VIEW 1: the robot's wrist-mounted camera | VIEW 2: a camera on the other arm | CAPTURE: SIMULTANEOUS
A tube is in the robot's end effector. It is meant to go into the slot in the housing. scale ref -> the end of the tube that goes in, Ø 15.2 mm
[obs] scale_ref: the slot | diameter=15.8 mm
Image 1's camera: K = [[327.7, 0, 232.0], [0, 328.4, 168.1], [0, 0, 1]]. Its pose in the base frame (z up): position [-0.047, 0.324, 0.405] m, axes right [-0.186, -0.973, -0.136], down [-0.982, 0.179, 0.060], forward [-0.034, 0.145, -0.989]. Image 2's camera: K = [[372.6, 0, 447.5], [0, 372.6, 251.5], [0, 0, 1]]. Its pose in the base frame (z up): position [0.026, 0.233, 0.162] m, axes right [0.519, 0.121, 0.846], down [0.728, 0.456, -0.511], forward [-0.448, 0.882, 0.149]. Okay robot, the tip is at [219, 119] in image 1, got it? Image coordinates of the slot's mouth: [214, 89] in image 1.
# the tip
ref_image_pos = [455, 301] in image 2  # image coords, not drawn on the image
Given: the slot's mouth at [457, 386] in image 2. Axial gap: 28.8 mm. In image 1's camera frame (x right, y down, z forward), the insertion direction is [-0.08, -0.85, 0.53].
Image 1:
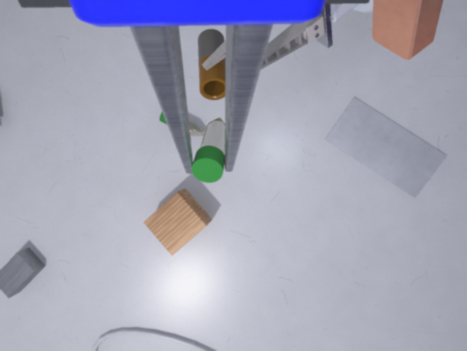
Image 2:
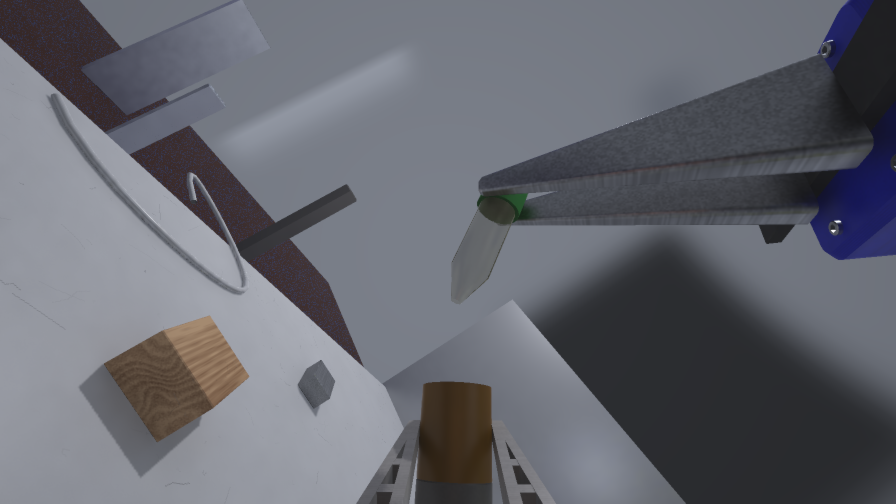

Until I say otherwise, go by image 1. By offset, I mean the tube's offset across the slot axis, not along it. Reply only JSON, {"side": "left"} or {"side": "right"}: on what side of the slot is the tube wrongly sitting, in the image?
{"side": "right"}
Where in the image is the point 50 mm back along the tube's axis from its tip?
[208, 163]
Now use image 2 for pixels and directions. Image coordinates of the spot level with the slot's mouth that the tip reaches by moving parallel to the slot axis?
[452, 385]
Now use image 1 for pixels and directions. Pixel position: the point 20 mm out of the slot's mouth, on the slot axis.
[215, 109]
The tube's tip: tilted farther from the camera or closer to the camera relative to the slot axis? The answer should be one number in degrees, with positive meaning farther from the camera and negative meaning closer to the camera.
19
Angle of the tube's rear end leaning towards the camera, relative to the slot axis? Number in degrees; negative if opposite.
19
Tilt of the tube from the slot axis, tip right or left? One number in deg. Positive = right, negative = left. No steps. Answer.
9
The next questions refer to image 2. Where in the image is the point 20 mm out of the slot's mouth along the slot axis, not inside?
[458, 326]
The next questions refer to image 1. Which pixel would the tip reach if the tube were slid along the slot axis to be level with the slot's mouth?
[217, 90]
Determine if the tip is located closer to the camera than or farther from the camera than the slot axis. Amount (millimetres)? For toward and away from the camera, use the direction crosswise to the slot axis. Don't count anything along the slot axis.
Farther, 0.8 mm
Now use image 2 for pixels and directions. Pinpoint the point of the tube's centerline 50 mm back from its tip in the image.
[502, 199]
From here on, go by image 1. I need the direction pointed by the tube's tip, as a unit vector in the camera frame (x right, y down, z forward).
[0.09, -0.63, 0.77]
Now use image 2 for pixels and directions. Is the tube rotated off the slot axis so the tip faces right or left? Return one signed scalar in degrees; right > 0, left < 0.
-21
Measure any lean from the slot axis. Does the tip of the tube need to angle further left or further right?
Further right
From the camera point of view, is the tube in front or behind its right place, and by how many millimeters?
In front, 1.7 mm
